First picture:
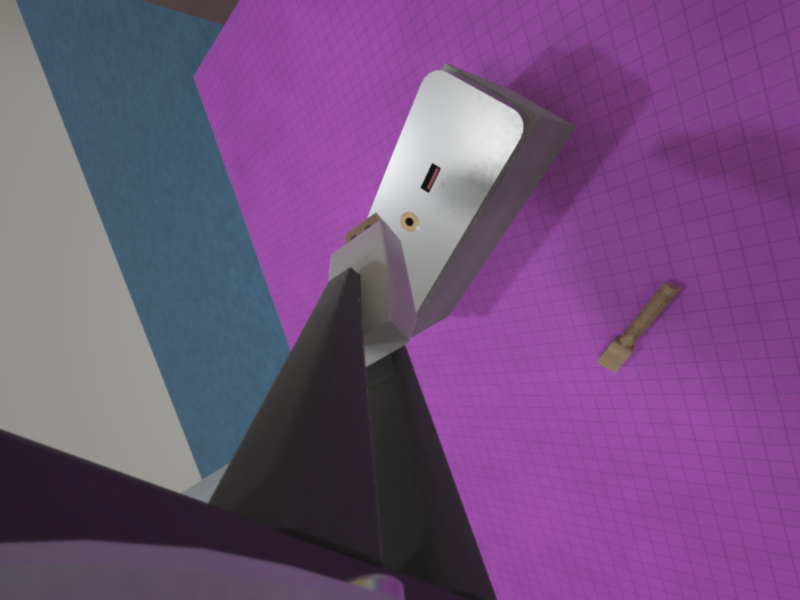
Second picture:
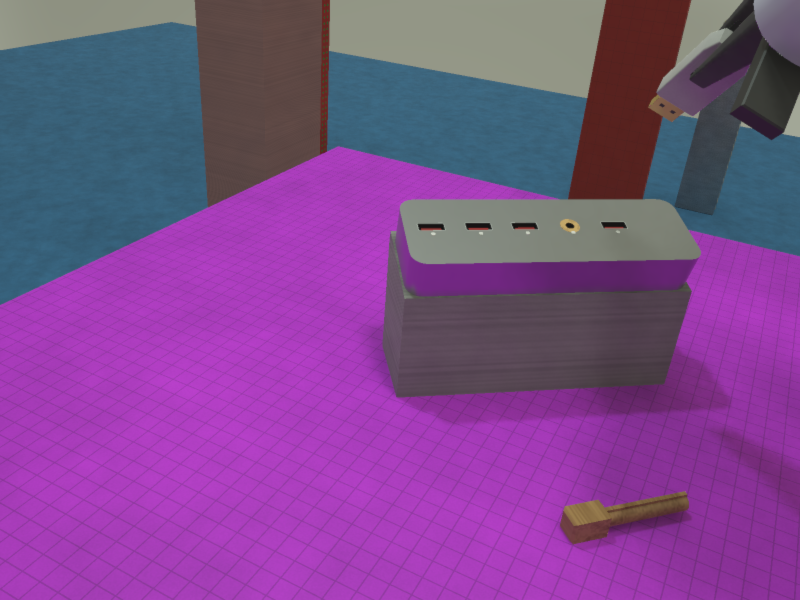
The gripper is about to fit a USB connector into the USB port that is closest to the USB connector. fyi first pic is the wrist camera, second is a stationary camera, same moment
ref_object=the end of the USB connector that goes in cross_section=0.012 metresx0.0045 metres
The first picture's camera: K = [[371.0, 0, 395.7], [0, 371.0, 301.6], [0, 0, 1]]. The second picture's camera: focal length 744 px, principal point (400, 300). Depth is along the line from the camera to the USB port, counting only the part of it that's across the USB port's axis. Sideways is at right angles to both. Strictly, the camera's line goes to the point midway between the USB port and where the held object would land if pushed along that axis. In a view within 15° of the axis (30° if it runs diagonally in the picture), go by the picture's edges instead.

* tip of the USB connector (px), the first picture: (364, 228)
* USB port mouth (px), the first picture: (430, 178)
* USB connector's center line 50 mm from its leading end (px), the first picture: (371, 347)
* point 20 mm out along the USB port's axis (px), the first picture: (414, 186)
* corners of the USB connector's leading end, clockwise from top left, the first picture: (344, 234), (376, 211), (385, 222), (354, 244)
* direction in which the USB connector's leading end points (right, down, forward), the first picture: [-0.09, -0.62, 0.78]
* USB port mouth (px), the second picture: (614, 225)
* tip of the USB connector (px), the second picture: (661, 111)
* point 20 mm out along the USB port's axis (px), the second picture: (627, 192)
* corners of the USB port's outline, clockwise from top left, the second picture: (600, 222), (624, 222), (627, 228), (603, 228)
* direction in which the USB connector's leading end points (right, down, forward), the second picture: [-0.22, 0.23, 0.95]
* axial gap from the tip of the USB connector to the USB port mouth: 66 mm
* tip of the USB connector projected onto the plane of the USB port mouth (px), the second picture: (612, 230)
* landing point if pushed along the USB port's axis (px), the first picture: (434, 186)
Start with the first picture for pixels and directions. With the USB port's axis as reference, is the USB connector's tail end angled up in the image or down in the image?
down
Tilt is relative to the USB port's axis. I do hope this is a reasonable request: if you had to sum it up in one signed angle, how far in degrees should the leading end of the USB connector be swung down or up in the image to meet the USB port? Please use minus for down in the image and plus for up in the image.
-23.2°
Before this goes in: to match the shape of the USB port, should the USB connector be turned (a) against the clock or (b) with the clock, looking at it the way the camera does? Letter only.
a
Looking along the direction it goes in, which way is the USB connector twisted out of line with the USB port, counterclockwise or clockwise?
It's twisted 31.4° clockwise out of line.
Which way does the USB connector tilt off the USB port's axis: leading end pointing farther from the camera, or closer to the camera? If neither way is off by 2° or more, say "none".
farther
